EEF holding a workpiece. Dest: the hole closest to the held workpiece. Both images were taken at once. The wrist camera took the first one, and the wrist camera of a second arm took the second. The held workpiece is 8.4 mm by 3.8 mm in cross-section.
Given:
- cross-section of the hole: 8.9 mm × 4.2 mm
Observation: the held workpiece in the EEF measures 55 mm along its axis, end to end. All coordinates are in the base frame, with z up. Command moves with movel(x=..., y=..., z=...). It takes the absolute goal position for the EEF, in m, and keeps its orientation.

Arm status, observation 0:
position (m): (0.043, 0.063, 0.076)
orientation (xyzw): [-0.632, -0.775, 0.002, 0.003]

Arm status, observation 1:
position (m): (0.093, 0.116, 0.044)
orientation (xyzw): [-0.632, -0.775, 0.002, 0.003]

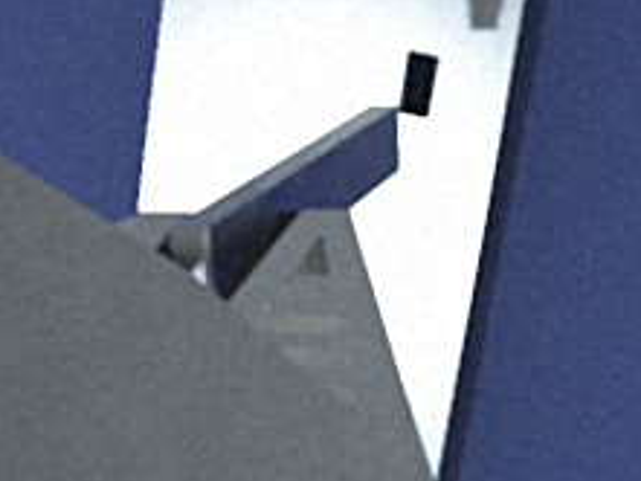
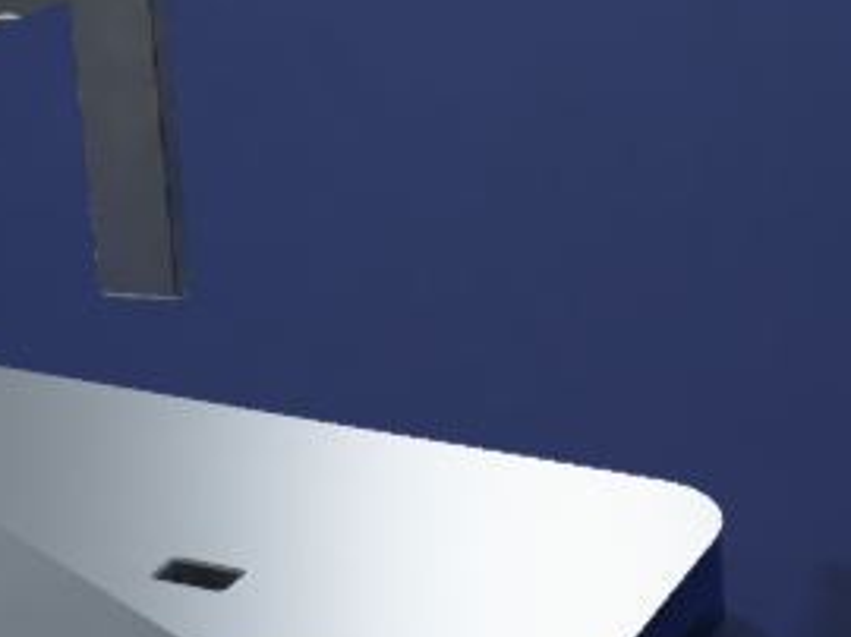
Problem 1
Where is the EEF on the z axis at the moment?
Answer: 0.044 m
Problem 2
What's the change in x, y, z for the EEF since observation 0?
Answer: (0.050, 0.053, -0.032)
